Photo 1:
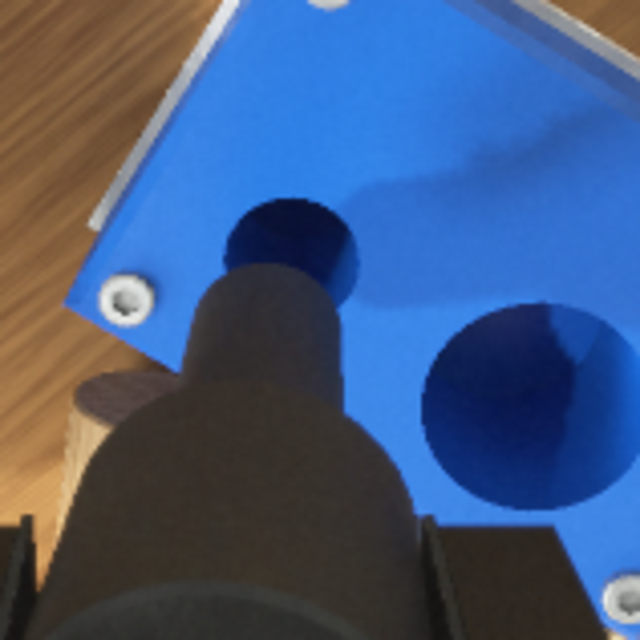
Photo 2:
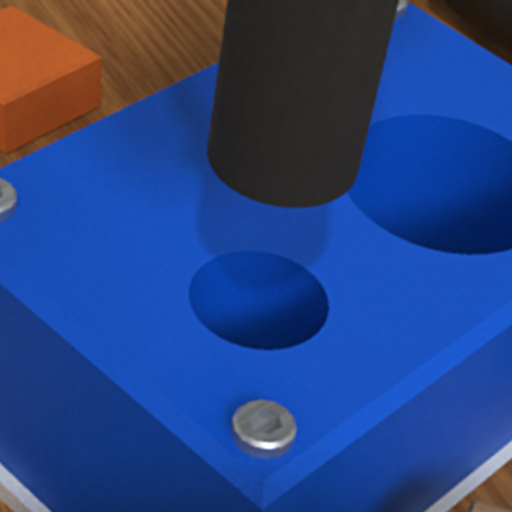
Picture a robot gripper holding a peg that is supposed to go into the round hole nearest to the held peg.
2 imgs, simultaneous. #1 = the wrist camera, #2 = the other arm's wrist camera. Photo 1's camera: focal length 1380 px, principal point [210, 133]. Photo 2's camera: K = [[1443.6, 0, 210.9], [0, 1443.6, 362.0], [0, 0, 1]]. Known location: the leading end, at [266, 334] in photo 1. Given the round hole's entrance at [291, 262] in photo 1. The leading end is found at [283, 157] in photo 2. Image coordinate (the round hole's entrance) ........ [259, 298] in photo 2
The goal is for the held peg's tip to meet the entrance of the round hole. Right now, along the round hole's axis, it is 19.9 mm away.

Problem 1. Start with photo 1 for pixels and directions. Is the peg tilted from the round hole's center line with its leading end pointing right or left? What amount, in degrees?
0.0°
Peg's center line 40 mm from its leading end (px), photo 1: [238, 575]
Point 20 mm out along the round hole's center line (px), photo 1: [285, 336]
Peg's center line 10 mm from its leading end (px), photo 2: [299, 67]
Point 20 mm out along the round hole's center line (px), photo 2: [288, 145]
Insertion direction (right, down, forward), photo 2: [-0.11, 0.68, 0.72]
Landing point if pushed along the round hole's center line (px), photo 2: [253, 309]
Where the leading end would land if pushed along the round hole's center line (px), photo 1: [274, 260]
